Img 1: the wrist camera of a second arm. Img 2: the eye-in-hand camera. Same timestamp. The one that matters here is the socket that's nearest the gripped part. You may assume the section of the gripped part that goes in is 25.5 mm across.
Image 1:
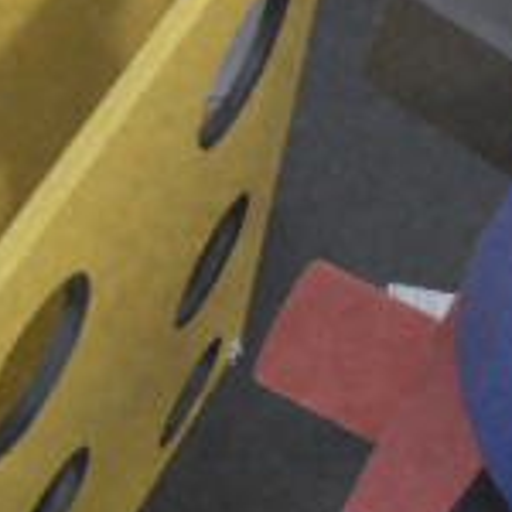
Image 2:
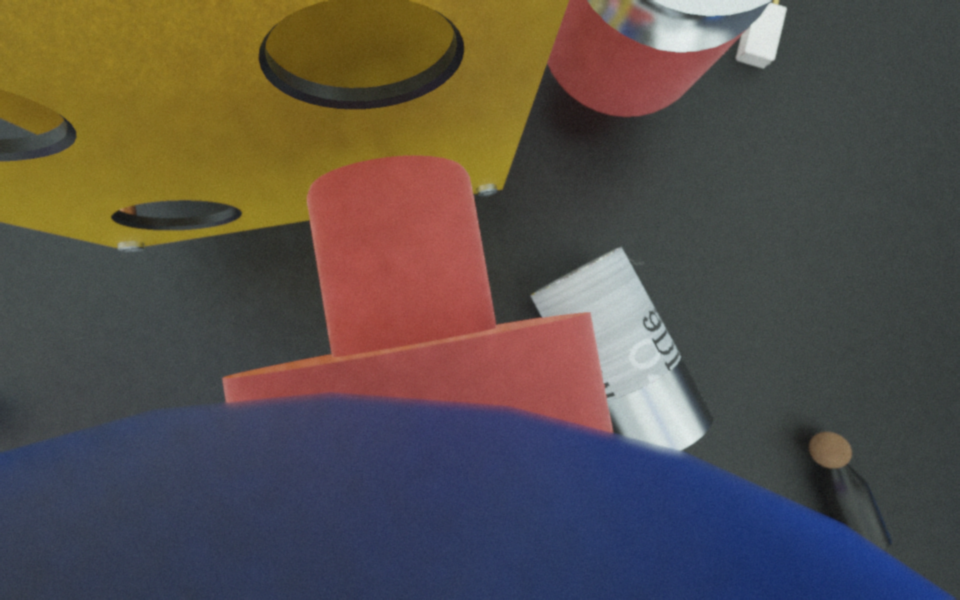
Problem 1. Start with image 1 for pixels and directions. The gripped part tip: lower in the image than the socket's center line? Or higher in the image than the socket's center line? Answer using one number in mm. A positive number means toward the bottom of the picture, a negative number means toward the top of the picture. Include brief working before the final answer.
Tip at (284, 318), socket at (212, 261)
Gap along the axis ≈ 16.0 mm
Pushed straight in, it lands at (209, 280)
Its miss has a component of 18.3 px toward the bottom of the picture
Scale that way ≈ 5.3 px/mm
Offset = 18.3 / 5.3 = 3.5 mm
Answer: 3.5

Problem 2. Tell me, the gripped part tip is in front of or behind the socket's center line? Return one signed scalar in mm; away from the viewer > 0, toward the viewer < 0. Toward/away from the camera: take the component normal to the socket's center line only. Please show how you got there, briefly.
Image 1: tip at (284, 318), socket at (212, 261)
Image 2: tip at (389, 184), socket at (366, 63)
Let g be the gap along the axis, d the offset away from image 1's camera, and s the offset downward in image 1
s ≈ 3.5 mm
In image 1 it looks 16.8 mm out along the axis: 0.98 g + 0.17 d = 16.8
In image 2 it looks 0.4 mm across the axis (right is positive): 0.55 d - 0.83 s = 0.4
Solving: g = 16.1 mm, d = 6.0 mm
Answer: 6.0

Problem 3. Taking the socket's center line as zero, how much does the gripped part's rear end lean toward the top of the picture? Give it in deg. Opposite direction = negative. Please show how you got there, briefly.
Tip at (284, 318)
30 mm back along its center line: (434, 395)
If it were straight, that would be at (434, 395)
The difference has a component of 0.0 px toward the bottom of the picture
At about 5.54 px/mm, that's 0.0 / 5.54 = 0.0 mm
Its rear end leans asin(0.0 / 30) = 0° that way
Answer: 0
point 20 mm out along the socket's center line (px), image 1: (309, 310)
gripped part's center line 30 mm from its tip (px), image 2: (421, 371)
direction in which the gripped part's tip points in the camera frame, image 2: [-0.17, -0.98, 0.04]
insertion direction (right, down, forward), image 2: [-0.17, -0.98, 0.04]
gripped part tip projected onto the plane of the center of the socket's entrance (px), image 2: (373, 86)
